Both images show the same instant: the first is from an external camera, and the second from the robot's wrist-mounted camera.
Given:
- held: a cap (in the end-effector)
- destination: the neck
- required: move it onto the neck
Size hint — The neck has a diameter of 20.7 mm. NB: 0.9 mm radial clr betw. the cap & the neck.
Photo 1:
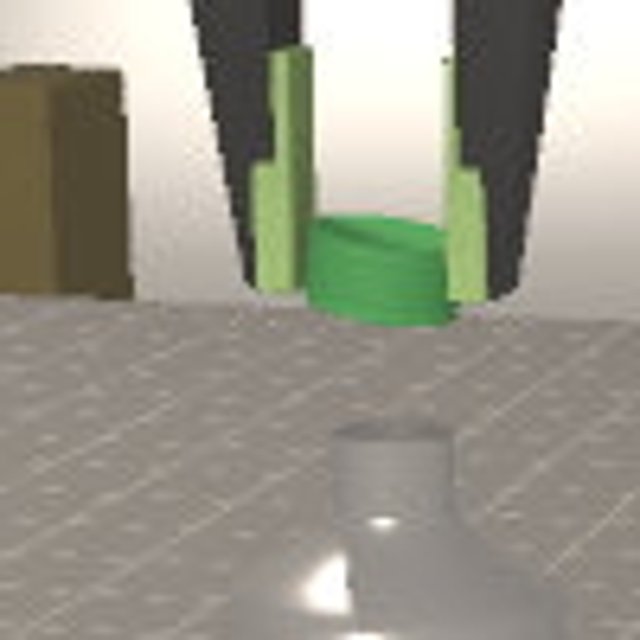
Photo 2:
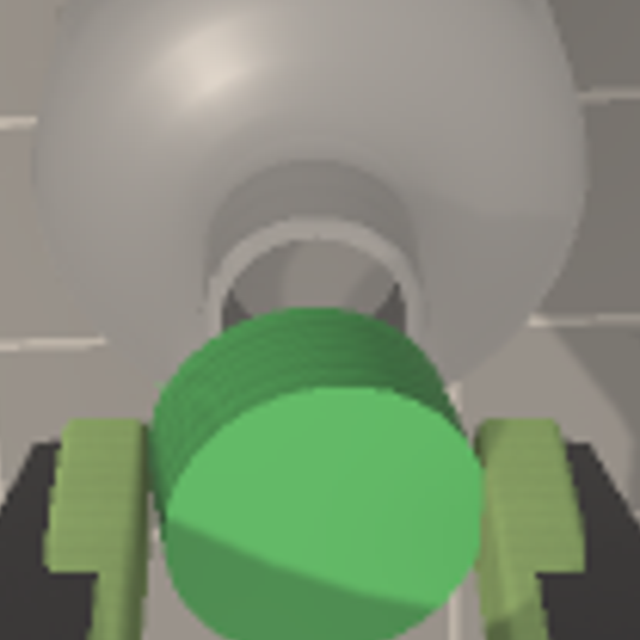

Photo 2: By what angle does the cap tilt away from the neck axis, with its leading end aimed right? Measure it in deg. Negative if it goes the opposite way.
-8.8
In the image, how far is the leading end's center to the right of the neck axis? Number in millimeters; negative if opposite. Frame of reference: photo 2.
-2
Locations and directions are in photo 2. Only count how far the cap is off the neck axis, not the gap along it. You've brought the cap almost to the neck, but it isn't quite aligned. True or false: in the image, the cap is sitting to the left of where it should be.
True
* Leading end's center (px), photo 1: x=380, y=307
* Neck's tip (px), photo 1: x=391, y=429
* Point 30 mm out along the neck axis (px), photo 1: x=388, y=250
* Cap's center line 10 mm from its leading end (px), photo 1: x=387, y=248
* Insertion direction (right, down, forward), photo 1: [0.00, 0.97, 0.26]
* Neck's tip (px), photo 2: x=314, y=321
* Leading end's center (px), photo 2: x=300, y=441
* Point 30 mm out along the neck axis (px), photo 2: x=321, y=505
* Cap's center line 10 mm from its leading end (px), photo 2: x=321, y=508
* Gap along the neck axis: 20 mm
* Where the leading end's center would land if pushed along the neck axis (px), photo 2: x=297, y=322
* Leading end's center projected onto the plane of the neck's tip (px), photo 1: x=383, y=429
